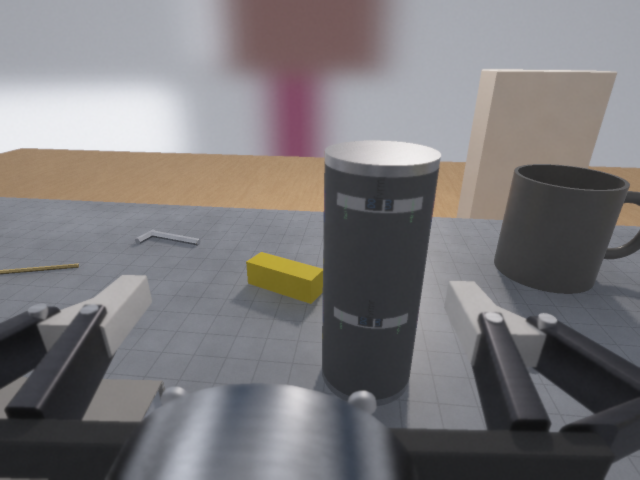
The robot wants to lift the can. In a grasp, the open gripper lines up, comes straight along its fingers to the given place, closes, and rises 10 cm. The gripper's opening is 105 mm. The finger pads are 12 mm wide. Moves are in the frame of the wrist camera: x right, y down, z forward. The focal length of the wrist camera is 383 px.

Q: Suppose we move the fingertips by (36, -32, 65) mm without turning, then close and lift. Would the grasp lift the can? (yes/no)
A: yes
